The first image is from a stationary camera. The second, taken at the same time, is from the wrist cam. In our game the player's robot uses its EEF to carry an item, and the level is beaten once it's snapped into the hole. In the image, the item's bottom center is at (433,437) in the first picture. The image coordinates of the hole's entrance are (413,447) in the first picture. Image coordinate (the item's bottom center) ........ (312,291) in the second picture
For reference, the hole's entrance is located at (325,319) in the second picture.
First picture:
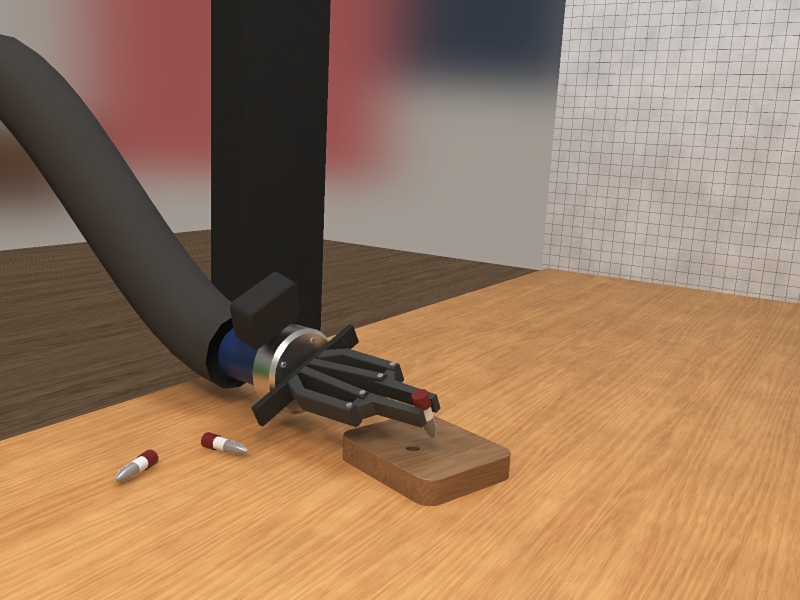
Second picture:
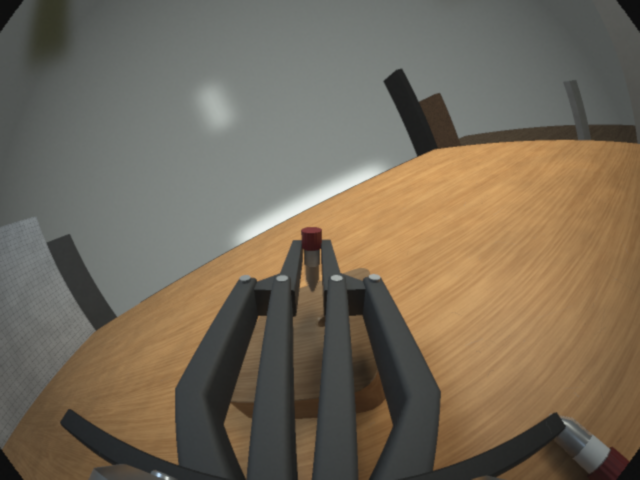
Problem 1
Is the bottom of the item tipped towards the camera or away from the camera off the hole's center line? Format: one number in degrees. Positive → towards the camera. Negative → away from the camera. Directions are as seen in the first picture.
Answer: -19.5

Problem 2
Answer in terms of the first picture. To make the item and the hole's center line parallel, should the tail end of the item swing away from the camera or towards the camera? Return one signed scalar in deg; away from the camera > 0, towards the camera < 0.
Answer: 19.5

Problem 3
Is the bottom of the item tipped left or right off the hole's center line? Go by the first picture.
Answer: right

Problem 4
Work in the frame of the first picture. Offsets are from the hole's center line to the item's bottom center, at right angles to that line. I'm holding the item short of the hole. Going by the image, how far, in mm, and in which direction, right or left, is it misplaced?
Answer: 14.3 mm, right

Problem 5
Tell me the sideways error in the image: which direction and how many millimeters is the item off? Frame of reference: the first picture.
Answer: Right, 14.3 mm

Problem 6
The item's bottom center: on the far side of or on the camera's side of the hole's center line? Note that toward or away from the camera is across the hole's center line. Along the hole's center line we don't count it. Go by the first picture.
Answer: camera's side

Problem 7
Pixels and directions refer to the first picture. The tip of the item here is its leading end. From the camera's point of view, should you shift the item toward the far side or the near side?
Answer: The far side
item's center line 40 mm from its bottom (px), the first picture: (420,395)
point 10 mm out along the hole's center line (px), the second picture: (317,307)
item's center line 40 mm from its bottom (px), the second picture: (311,231)
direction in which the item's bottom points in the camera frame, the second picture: [0.00, 0.94, 0.34]
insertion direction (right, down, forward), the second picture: [0.43, 0.85, 0.29]
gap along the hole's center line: 12.2 mm
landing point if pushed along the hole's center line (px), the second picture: (320,305)
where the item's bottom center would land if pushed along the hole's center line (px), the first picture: (432,453)
